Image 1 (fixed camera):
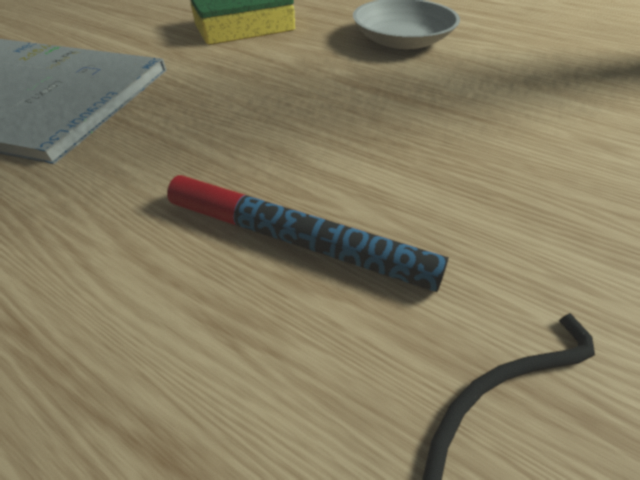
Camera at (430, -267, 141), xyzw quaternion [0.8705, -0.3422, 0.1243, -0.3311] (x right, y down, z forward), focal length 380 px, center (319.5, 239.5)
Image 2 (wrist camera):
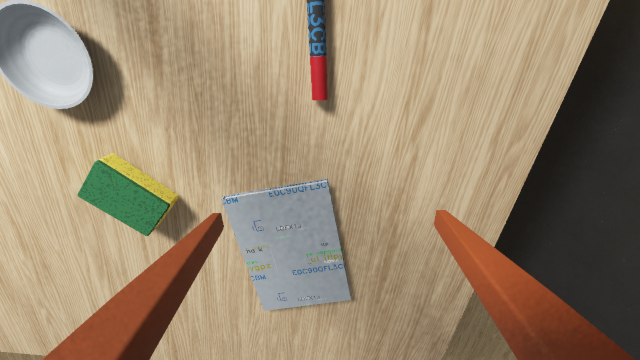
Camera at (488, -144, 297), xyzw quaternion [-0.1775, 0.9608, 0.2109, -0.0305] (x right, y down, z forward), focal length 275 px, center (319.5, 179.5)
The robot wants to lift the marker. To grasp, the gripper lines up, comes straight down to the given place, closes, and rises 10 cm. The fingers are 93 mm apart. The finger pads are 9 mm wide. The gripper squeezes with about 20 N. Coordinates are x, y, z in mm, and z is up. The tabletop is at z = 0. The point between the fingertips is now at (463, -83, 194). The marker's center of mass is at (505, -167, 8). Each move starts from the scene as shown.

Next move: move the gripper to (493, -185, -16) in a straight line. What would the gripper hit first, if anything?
The table

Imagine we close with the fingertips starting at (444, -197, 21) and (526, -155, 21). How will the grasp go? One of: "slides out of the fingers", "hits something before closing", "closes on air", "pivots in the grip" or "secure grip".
closes on air

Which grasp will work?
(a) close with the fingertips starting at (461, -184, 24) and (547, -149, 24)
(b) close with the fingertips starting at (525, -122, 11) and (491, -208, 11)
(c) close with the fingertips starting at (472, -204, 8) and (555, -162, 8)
(c)

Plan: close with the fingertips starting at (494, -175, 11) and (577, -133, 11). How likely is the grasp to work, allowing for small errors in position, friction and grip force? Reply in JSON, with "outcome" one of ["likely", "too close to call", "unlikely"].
{"outcome": "too close to call"}
